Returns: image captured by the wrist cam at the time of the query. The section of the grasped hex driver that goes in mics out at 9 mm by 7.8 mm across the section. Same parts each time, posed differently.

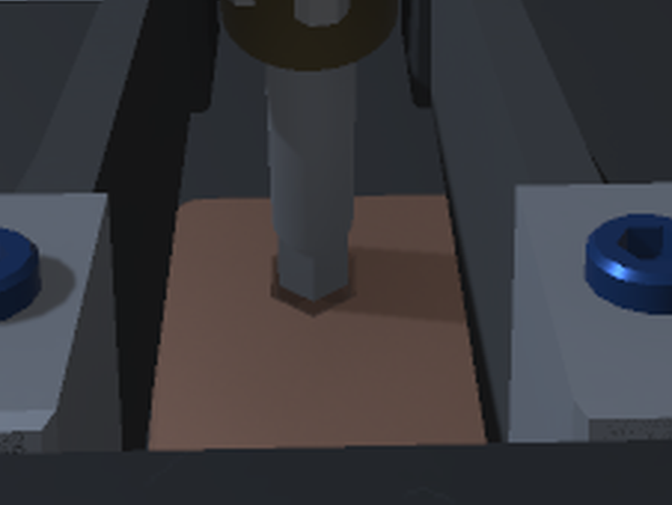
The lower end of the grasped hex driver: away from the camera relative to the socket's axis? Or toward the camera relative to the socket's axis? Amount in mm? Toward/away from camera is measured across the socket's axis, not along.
0 mm
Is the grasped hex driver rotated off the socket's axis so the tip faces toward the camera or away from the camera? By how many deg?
0°

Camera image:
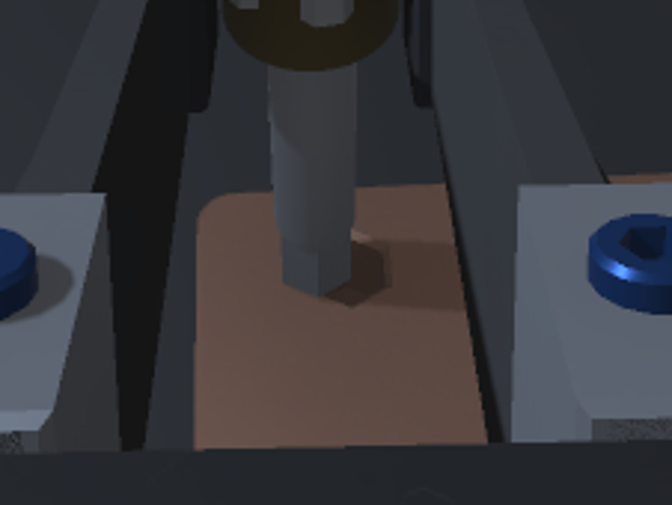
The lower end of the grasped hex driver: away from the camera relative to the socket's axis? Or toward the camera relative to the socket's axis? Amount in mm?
0 mm
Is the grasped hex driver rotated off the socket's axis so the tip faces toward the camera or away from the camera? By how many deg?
0°
